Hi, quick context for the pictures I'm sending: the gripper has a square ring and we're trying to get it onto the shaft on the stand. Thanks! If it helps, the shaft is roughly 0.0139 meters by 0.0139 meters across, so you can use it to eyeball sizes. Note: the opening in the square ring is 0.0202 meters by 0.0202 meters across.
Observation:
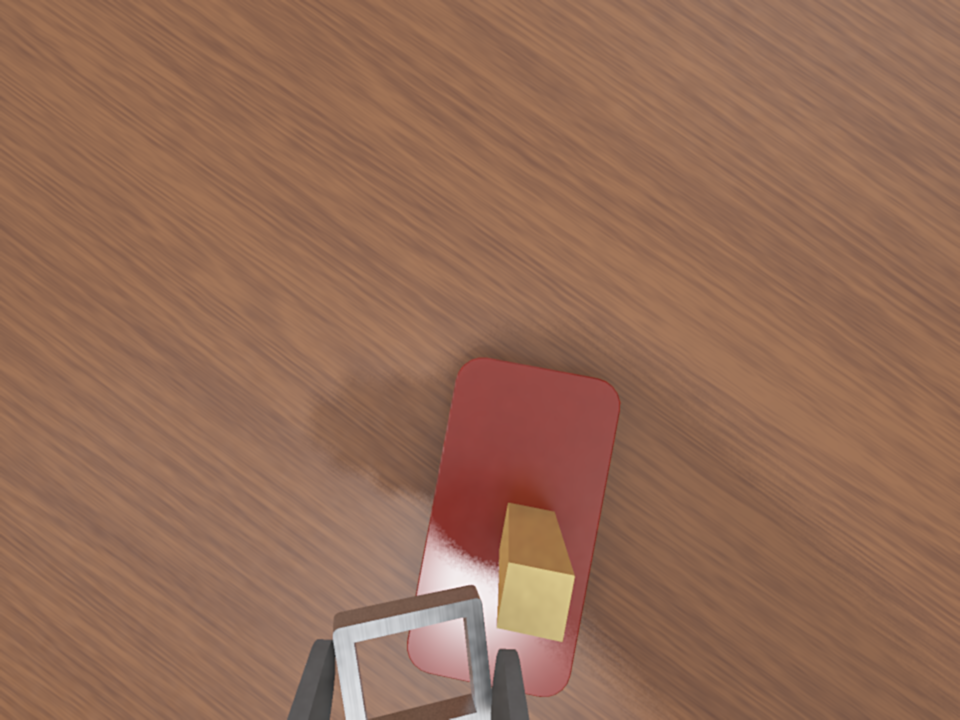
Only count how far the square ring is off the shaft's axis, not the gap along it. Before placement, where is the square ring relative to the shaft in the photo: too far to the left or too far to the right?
It's too far to the left.
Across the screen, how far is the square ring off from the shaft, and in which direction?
22.5 mm to the left
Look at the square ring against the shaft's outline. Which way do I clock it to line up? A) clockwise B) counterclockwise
A
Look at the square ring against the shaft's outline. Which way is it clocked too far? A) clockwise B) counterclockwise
B
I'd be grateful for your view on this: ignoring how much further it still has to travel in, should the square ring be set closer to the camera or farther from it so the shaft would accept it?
closer
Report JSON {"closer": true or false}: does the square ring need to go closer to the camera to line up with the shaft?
{"closer": true}
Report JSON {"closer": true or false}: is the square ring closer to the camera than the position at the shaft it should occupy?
{"closer": false}
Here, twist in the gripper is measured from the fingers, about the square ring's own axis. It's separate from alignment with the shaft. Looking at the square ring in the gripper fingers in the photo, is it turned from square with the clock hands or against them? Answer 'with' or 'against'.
against
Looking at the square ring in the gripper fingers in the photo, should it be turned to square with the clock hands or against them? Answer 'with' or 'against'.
with
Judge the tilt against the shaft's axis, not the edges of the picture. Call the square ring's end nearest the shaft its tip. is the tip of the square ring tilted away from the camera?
no
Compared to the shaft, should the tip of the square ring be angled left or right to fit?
Right.
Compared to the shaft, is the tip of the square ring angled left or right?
Left.
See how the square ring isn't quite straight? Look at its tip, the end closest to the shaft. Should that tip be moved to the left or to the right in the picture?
Right
